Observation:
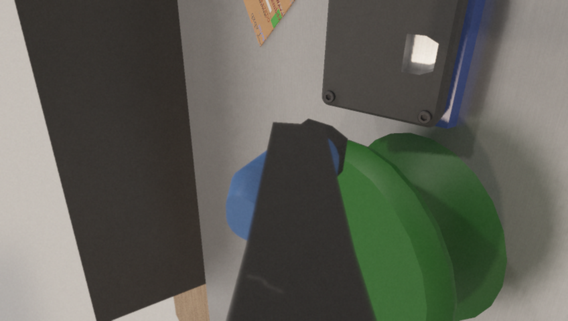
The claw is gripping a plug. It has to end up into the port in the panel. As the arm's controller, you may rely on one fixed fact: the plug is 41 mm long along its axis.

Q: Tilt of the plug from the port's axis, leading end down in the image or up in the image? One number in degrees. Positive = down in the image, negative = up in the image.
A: -3
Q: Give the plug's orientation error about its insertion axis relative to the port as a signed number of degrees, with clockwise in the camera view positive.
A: 4°
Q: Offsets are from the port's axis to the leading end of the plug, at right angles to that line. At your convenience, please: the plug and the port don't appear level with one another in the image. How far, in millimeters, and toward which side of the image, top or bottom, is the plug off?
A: Toward the bottom, 14.3 mm
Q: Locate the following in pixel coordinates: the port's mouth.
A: [419, 55]
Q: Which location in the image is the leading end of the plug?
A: [325, 148]
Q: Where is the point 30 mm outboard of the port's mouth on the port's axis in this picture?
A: [396, 70]
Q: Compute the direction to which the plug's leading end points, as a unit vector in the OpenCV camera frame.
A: [0.53, -0.42, 0.73]
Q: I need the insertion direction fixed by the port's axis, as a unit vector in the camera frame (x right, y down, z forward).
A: [0.53, -0.37, 0.76]
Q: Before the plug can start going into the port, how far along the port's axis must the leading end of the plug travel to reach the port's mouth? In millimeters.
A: 78.2 mm
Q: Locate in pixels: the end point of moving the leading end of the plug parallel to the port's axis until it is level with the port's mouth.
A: [405, 86]
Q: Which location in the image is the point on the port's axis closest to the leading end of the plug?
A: [341, 105]
